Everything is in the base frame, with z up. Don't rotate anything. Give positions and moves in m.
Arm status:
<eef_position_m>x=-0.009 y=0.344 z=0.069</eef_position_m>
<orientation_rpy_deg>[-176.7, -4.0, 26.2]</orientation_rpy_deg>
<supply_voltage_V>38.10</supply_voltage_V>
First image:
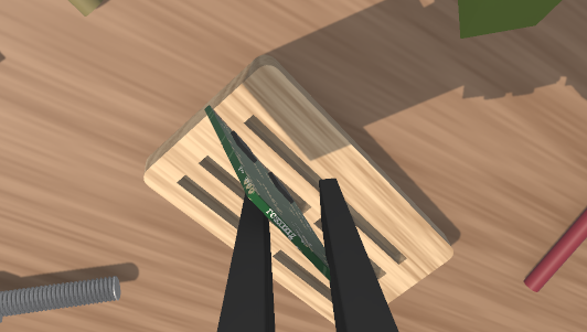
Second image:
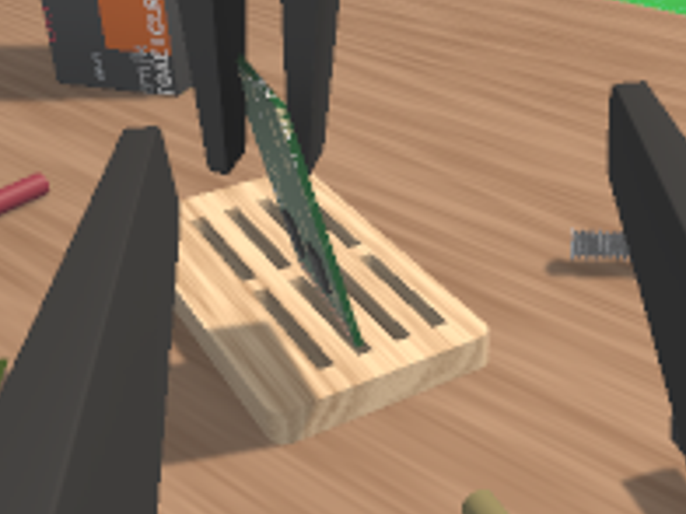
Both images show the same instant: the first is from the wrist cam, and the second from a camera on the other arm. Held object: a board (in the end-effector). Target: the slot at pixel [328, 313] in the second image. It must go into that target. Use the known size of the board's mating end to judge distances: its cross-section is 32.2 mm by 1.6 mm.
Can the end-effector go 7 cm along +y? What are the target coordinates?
x=-0.009 y=0.414 z=0.069
